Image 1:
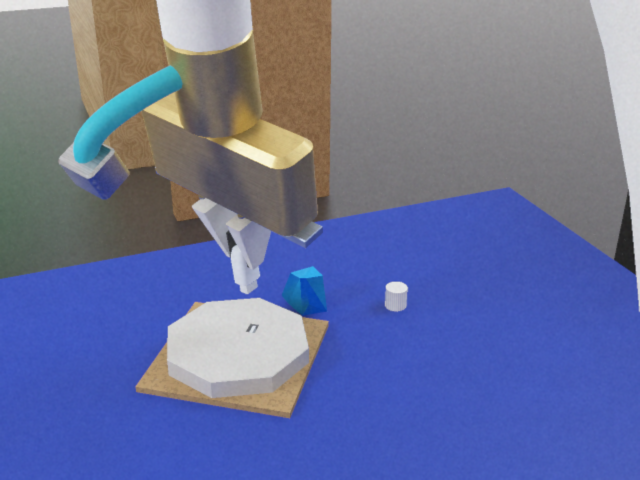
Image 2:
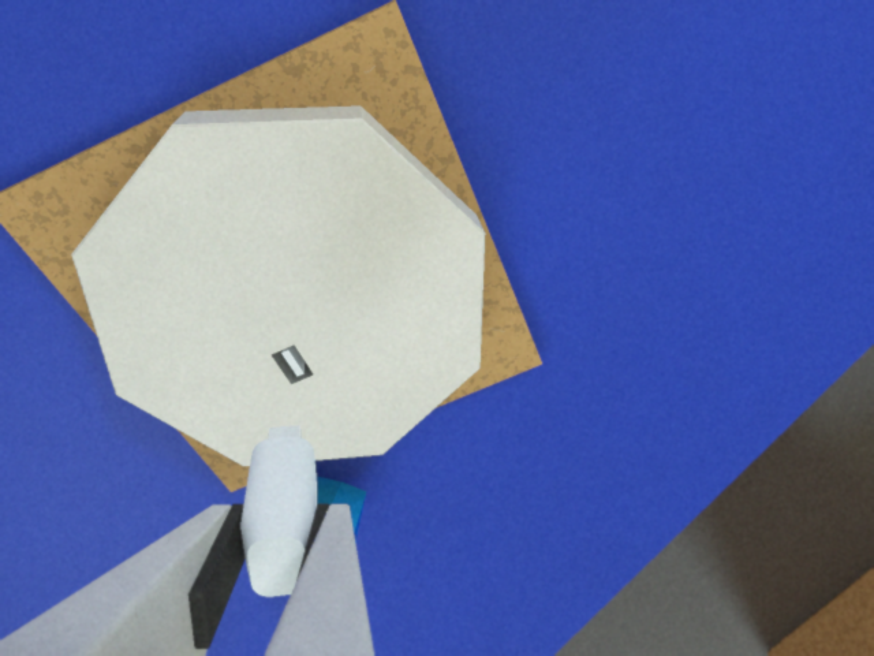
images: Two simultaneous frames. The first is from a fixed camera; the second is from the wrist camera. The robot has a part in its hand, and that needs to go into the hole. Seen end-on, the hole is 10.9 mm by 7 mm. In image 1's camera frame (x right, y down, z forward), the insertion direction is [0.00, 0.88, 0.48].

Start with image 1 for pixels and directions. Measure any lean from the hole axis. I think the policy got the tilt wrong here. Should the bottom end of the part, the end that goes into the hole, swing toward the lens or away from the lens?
toward

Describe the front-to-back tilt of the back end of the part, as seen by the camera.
Leaning toward the camera

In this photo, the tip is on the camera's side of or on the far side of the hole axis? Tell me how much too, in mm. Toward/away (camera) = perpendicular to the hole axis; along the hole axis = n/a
0 mm

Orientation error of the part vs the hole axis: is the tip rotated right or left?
right

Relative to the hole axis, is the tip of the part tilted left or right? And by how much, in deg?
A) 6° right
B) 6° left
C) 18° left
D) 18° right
A

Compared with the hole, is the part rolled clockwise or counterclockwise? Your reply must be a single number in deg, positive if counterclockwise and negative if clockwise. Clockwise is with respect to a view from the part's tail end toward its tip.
-25

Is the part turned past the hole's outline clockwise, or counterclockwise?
clockwise
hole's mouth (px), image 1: (252,328)
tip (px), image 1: (249,289)
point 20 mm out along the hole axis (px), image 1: (251,305)
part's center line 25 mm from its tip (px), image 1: (244,259)
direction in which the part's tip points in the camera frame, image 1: [0.09, 0.85, 0.52]
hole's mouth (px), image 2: (292,365)
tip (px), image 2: (286,445)
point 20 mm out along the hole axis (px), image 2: (286,411)
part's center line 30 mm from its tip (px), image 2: (279,542)
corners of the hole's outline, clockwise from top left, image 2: (270,354), (294,344), (314,374), (291,384)
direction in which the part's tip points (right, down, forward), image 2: [-0.16, -0.42, 0.89]
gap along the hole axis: 33 mm
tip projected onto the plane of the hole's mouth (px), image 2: (296,363)
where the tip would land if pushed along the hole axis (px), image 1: (250,328)
